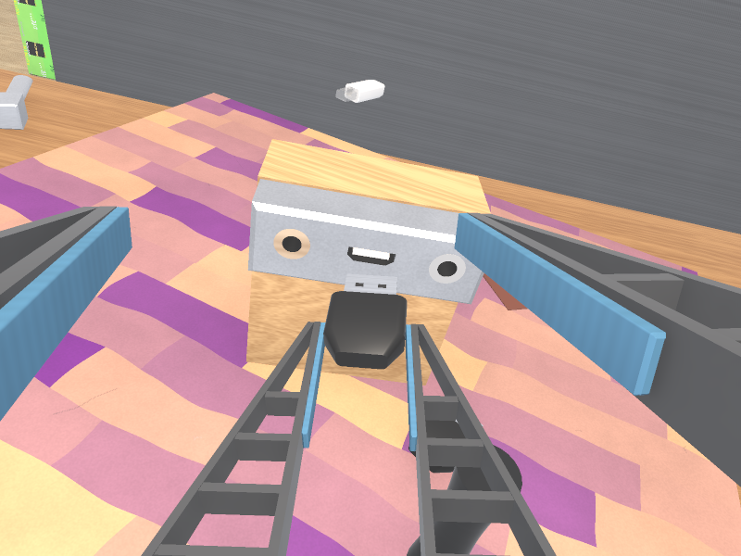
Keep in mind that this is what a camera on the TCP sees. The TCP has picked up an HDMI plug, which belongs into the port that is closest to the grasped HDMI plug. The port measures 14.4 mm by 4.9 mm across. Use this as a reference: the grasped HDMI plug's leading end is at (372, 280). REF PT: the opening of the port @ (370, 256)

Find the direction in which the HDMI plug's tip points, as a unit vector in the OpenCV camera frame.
[0.09, -0.68, 0.73]
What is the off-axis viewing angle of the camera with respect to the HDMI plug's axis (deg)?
44°
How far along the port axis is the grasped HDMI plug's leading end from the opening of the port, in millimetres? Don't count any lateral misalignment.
13.1 mm
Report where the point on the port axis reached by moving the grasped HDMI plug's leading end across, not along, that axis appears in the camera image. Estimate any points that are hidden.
(370, 284)
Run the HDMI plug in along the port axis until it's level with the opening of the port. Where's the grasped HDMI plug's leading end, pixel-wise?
(372, 253)
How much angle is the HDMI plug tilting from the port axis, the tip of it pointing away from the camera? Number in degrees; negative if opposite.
-5
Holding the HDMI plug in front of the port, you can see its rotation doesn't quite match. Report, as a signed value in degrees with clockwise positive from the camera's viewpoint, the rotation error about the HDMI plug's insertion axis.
-11 degrees
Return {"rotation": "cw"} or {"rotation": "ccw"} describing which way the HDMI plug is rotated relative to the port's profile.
{"rotation": "ccw"}
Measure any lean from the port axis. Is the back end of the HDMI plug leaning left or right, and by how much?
Left, 5°
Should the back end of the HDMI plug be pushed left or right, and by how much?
Right, 5°
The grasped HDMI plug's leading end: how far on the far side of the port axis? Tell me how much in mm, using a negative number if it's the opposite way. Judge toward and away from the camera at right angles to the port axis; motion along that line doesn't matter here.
-1.2
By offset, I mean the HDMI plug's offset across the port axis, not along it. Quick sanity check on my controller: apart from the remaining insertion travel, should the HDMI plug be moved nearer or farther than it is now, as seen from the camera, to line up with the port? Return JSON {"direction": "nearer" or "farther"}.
{"direction": "farther"}
